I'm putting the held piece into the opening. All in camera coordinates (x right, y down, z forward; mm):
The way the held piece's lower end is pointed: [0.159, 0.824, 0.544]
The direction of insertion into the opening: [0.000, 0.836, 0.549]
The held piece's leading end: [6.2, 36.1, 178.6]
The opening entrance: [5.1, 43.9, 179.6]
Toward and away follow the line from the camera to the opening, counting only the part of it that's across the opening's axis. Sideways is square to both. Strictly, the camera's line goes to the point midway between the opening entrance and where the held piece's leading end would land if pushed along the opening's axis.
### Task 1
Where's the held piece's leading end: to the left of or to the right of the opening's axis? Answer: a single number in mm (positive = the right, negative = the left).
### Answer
1.0
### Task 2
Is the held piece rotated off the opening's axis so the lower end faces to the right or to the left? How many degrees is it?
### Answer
Right, 9°
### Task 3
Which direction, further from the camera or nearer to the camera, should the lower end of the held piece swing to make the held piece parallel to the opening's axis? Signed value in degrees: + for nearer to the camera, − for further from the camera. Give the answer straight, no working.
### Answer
1
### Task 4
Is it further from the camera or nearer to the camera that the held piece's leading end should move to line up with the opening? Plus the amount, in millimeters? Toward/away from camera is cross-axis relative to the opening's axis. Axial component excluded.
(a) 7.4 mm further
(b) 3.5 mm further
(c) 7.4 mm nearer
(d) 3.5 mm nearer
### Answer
d
